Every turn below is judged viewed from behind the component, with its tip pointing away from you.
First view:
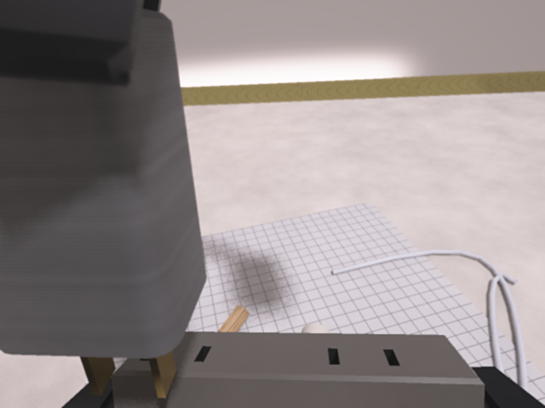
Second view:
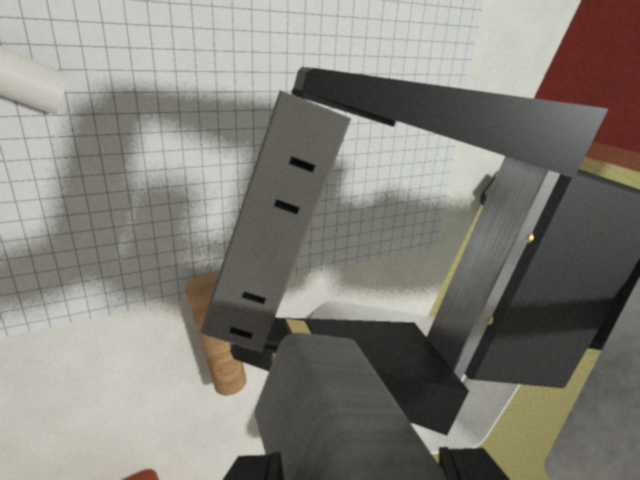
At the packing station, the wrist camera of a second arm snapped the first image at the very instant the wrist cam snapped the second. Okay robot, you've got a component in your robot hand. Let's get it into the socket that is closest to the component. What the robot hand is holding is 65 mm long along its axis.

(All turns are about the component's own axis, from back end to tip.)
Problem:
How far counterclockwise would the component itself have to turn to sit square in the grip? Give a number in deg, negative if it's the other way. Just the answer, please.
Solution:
26

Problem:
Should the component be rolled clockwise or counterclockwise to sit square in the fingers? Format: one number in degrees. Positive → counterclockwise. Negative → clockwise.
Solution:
26

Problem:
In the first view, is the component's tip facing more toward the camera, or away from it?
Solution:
away
